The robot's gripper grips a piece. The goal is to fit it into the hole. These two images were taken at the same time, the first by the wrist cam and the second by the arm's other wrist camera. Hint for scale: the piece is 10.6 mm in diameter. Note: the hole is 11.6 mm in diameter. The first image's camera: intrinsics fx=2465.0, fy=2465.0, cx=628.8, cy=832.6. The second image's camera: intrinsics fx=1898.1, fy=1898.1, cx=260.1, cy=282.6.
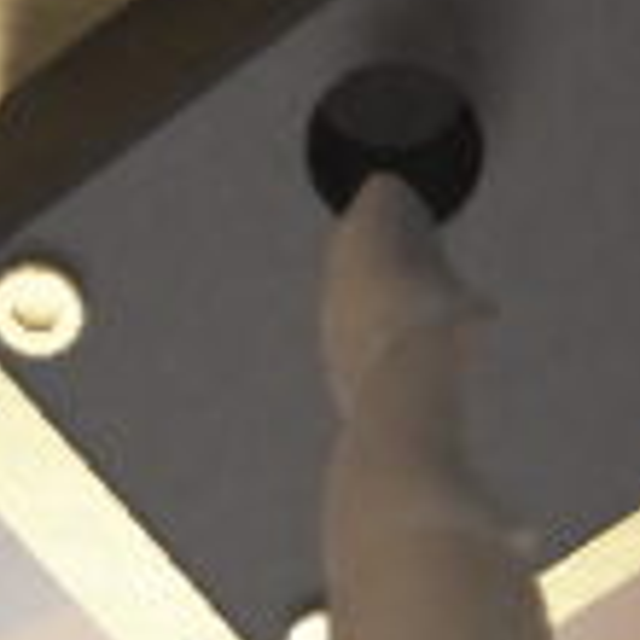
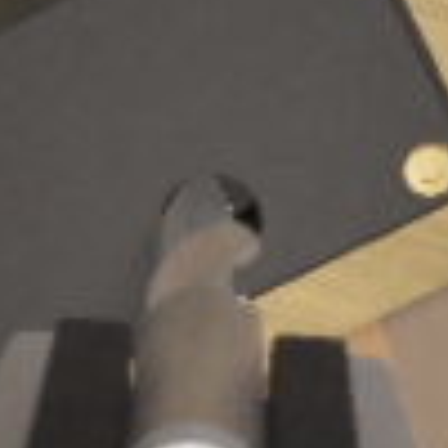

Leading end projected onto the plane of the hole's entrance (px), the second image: (211, 193)
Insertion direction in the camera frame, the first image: [-0.10, -0.52, 0.85]
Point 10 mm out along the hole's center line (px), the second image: (209, 248)
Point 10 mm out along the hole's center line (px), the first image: (398, 198)
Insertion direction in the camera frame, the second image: [-0.01, -0.32, 0.95]
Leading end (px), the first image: (405, 252)
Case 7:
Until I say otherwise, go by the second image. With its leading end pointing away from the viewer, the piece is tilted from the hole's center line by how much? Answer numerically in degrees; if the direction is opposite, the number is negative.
3
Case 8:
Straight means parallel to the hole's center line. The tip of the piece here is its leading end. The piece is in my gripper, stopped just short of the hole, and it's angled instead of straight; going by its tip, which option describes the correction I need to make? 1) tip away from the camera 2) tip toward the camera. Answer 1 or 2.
2
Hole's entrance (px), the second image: (211, 222)
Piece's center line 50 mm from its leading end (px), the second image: (200, 358)
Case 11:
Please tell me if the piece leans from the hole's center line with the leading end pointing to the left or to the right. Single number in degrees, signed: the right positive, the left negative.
0
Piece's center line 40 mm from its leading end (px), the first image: (431, 563)
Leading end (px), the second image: (210, 218)
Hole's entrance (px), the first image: (394, 151)
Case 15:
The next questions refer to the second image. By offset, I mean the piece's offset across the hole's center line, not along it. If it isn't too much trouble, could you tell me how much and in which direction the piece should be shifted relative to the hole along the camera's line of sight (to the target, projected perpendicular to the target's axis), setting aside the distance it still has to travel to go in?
3 mm away from the camera
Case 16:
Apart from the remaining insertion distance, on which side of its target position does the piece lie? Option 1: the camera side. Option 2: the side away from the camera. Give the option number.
1
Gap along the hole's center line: 10 mm
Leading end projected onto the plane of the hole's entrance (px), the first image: (401, 202)
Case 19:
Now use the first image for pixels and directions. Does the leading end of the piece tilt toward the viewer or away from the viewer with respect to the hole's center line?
Toward
